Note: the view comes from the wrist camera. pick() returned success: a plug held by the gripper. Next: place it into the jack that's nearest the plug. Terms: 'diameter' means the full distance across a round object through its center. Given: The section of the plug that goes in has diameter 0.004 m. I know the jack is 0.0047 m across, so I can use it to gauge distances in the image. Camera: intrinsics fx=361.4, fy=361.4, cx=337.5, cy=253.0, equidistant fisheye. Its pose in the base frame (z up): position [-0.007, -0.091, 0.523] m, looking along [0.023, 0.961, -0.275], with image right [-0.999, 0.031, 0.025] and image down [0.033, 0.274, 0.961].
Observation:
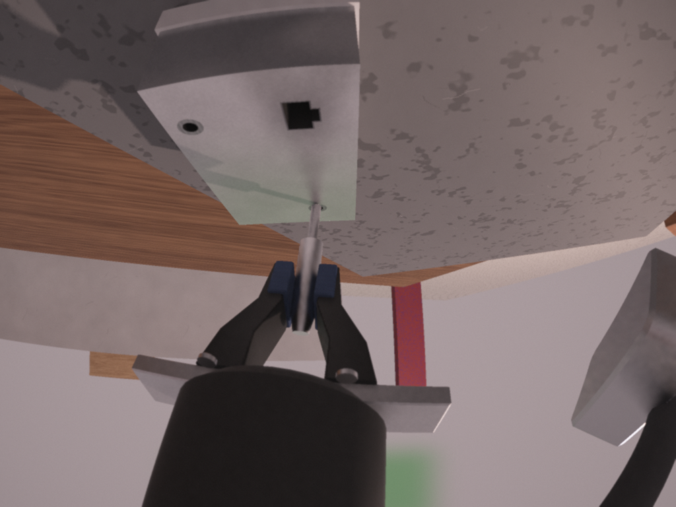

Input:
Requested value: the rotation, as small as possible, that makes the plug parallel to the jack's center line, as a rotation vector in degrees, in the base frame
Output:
[-12, -6, 0]
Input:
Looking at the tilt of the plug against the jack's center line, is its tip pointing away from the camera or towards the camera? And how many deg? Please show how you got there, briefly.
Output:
If it were straight, the plug would be seen about 66° from end-on
It's seen about 55° from end-on
Its back end leans 66 - 55 = 11° towards the camera, so its tip points away from the camera
Answer: away, 11°
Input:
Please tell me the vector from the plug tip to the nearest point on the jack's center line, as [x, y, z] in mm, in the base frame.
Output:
[-0.1, 3.7, 0.0]
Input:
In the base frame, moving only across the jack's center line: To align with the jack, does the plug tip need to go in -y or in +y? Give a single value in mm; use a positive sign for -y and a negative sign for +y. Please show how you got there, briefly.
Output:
Move right ≈ 0.4 mm, along [-1.00, 0.08, 0.00]
Move away from the camera ≈ 3.7 mm, along [0.08, 1.00, 0.00]
y: 0.4 × 0.08 + 3.7 × 1.0 = 3.7 mm
Answer: -3.7
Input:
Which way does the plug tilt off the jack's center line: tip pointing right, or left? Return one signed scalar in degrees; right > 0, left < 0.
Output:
6
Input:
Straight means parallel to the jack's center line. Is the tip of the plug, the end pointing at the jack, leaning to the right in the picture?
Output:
Yes
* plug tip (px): [316, 205]
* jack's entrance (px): [317, 208]
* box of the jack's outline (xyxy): [312, 205, 323, 210]
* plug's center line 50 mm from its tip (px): [301, 321]
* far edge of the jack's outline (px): [317, 210]
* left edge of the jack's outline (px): [312, 208]
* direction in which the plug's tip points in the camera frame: [0.08, -0.88, 0.46]
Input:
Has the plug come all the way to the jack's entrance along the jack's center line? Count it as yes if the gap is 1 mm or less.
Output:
yes
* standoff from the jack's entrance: 0.5 mm
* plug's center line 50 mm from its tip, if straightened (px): [317, 327]
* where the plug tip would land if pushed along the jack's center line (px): [316, 204]
